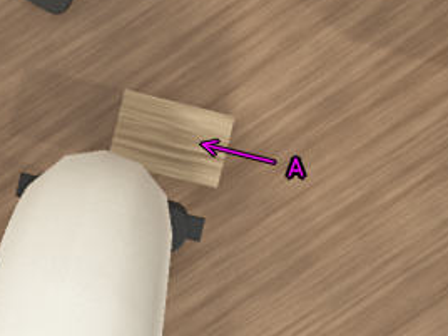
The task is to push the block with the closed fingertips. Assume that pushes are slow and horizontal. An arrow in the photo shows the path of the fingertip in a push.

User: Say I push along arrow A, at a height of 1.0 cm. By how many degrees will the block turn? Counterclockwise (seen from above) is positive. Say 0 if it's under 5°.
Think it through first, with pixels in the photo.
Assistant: The push goes from (274, 162) to (202, 144).
In the photo, it goes mostly left.
The center of mass is at (171, 138).
The push's line passes through the center of mass.
Pushing left, through the center of mass, slides it with almost no turn.
Answer: 0
